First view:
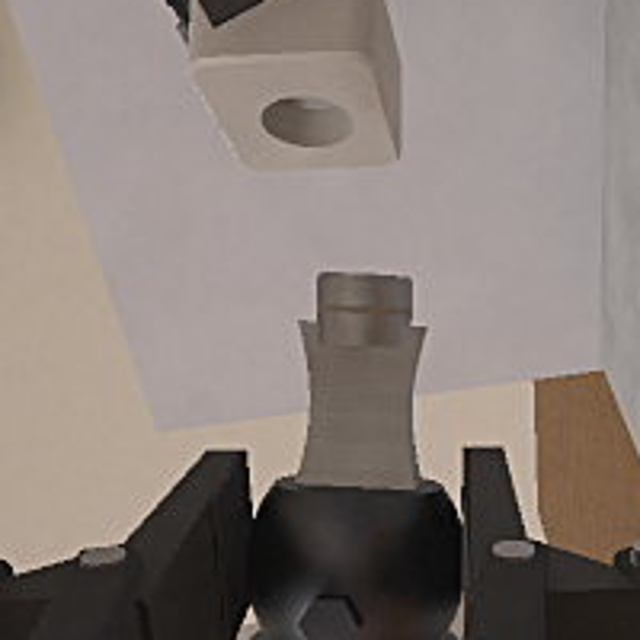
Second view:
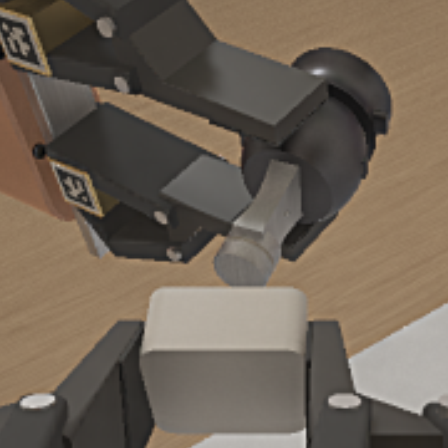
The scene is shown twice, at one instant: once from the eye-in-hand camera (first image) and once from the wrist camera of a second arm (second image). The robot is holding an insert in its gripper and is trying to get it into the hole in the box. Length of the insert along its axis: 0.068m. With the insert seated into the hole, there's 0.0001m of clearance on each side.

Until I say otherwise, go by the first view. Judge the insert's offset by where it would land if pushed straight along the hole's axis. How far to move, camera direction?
4.4 mm away from the camera.
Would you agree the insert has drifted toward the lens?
Yes
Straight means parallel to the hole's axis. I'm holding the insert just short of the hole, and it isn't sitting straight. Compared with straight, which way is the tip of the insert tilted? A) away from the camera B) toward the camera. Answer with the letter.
B
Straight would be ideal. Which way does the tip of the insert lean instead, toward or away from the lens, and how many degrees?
Toward the lens, 21.1°
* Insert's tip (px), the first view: [365, 275]
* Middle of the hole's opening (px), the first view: [308, 123]
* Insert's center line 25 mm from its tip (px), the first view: [360, 451]
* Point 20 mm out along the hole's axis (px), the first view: [304, 247]
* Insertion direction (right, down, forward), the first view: [-0.02, -0.97, 0.22]
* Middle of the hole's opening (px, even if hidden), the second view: [238, 332]
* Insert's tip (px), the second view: [238, 273]
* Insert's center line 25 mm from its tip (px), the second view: [280, 201]
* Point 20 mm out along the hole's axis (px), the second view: [244, 262]
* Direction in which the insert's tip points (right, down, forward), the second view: [-0.35, 0.75, -0.55]
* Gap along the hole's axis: 25.9 mm
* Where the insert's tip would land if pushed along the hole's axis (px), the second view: [230, 361]
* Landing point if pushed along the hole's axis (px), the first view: [367, 111]
